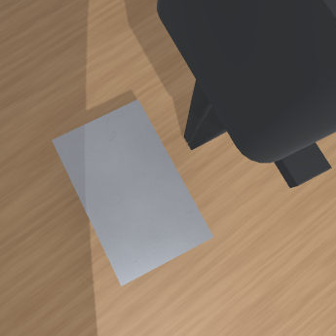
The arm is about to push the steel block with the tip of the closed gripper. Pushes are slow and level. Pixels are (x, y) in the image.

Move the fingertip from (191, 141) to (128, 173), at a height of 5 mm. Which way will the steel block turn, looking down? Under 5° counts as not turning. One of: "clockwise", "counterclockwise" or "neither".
counterclockwise
